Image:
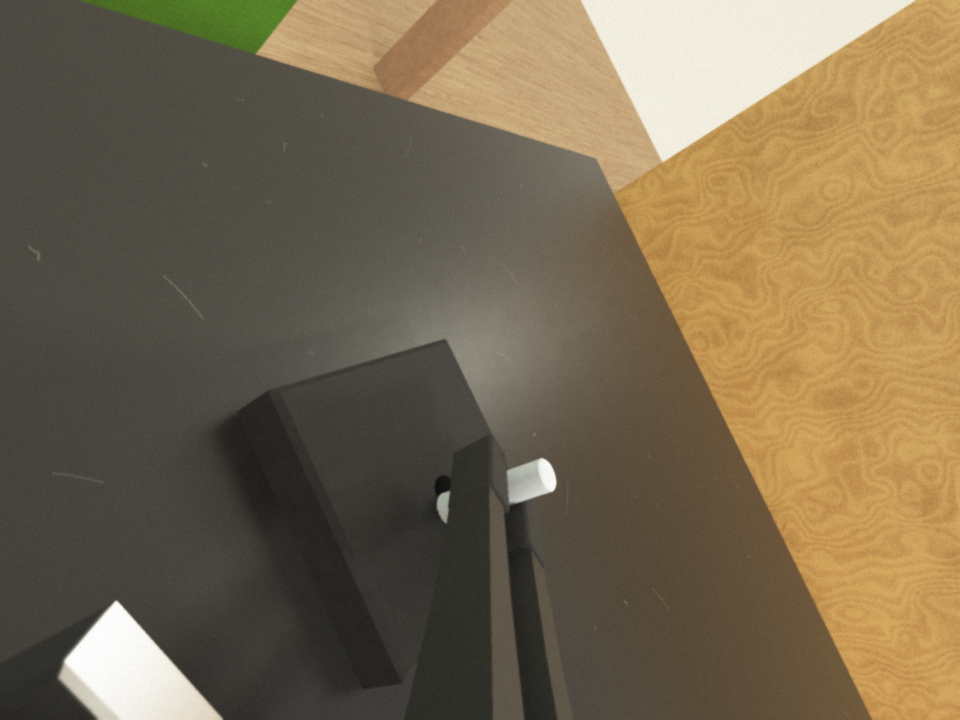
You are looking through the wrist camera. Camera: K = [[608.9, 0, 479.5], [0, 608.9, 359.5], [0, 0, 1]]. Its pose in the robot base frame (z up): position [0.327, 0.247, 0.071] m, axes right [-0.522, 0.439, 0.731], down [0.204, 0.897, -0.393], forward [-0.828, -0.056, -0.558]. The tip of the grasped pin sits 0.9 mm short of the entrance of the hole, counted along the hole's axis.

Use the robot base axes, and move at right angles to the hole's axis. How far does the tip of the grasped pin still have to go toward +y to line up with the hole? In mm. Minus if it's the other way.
-4
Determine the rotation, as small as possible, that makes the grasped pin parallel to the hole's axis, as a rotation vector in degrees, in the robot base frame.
[3, 10, 0]
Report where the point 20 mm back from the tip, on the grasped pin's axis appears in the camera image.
(503, 489)
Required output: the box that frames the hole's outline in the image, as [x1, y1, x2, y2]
[434, 474, 457, 506]
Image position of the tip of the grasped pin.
(444, 509)
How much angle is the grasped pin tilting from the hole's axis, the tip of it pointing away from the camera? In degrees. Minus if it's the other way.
-10
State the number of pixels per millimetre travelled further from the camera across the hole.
2.2
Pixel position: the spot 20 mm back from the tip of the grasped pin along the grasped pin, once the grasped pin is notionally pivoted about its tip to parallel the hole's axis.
(496, 490)
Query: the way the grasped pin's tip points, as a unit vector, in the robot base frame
[0.18, -0.05, -0.98]
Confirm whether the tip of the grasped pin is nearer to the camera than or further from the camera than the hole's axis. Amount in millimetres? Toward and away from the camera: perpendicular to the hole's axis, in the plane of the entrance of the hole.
Nearer, 4 mm
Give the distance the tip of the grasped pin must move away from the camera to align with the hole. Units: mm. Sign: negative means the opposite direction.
4
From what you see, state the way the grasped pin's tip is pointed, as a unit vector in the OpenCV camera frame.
[-0.83, 0.38, 0.41]
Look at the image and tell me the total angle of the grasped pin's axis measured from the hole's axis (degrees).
11°
